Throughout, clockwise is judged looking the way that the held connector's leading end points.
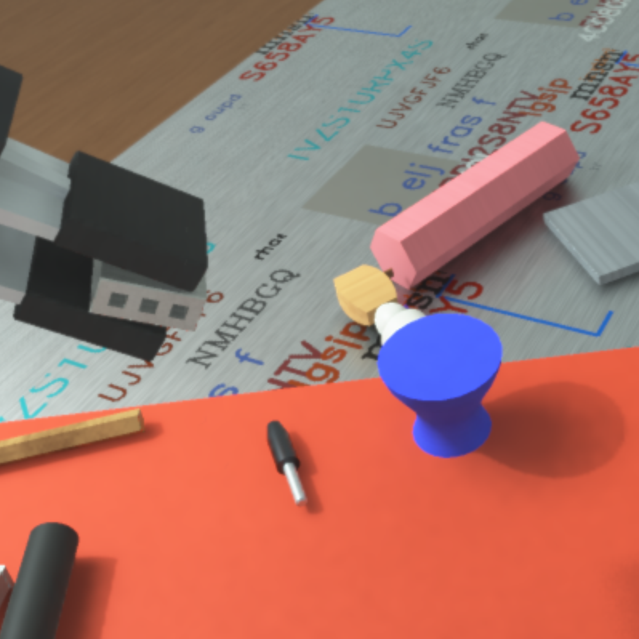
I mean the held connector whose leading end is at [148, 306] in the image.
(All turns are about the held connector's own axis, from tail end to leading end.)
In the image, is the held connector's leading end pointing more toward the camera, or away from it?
Toward
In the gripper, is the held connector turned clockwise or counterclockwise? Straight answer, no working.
Clockwise
